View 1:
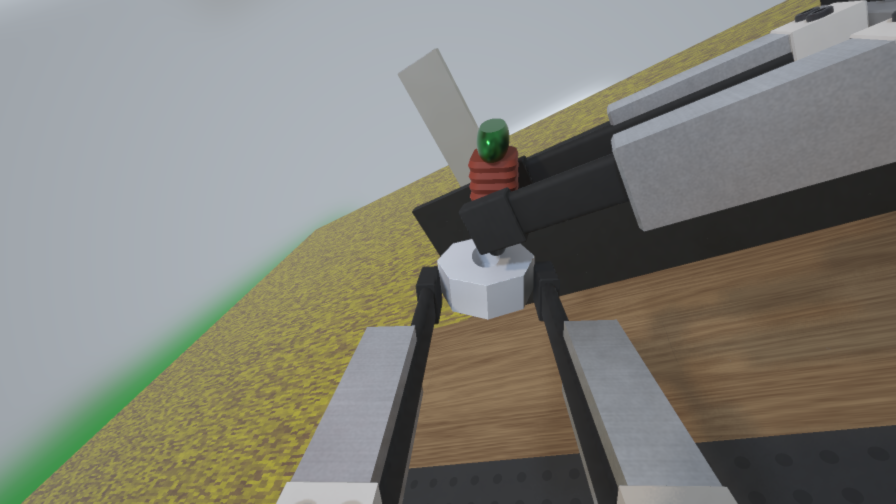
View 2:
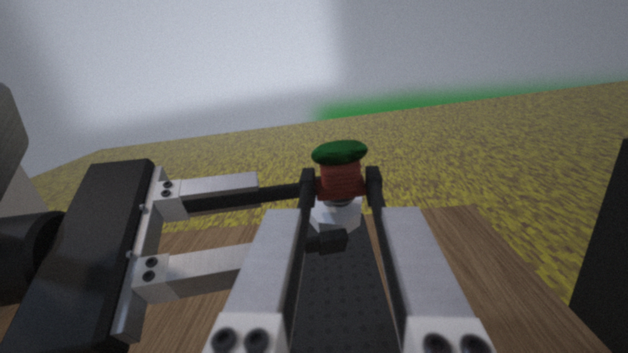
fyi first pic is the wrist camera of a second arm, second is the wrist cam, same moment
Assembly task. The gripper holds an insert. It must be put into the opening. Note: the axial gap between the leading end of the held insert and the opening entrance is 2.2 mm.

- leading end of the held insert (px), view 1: (496, 248)
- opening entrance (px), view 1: (485, 255)
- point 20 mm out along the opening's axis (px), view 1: (483, 212)
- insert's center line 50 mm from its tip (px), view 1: (492, 129)
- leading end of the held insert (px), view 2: (340, 202)
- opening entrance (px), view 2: (337, 199)
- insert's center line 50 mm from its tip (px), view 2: (339, 147)
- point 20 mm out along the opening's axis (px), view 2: (336, 180)
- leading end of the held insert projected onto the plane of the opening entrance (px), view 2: (340, 204)
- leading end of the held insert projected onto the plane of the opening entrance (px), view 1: (497, 253)

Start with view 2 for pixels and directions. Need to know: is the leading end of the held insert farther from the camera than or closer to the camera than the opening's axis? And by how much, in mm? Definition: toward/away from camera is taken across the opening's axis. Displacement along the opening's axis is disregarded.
closer, 4.4 mm

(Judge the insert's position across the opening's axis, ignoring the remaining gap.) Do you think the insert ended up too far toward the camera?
Yes

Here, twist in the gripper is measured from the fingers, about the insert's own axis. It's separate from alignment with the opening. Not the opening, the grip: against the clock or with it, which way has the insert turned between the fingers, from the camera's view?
against

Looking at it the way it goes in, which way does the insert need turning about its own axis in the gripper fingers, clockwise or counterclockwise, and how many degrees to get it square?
7° clockwise

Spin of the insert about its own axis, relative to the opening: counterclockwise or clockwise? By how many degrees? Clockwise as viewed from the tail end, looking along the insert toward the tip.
clockwise, 7 deg

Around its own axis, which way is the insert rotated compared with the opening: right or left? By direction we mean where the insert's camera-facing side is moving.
left

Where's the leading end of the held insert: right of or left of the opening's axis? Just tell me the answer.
right

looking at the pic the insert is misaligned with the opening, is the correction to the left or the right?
to the left
